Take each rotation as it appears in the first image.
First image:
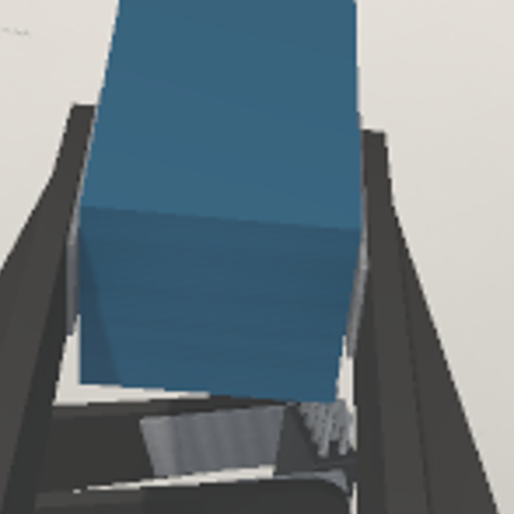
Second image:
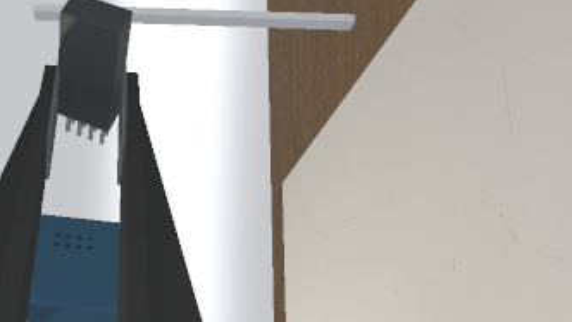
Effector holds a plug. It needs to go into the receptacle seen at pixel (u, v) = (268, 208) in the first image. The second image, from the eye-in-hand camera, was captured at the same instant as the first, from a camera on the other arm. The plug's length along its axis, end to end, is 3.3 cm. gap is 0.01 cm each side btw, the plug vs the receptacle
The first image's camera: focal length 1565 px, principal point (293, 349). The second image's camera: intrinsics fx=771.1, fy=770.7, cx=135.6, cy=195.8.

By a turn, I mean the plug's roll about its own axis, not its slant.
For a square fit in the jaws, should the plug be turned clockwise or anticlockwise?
clockwise

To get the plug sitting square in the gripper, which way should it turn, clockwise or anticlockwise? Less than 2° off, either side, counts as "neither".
clockwise
